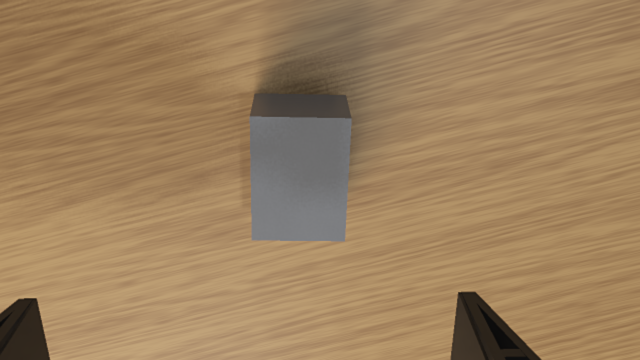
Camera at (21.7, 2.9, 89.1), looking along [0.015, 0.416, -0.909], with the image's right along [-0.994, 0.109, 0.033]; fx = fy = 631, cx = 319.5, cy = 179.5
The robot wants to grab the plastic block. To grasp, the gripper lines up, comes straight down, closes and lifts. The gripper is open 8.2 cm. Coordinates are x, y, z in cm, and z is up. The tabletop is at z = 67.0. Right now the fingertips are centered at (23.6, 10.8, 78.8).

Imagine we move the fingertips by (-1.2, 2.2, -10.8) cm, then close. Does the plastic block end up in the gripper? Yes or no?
Yes

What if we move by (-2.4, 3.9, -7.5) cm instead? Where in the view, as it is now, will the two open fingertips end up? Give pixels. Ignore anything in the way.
(232, 275) and (477, 272)

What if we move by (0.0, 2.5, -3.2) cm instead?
(117, 333) and (428, 328)

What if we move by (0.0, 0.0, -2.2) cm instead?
(80, 273) and (432, 268)
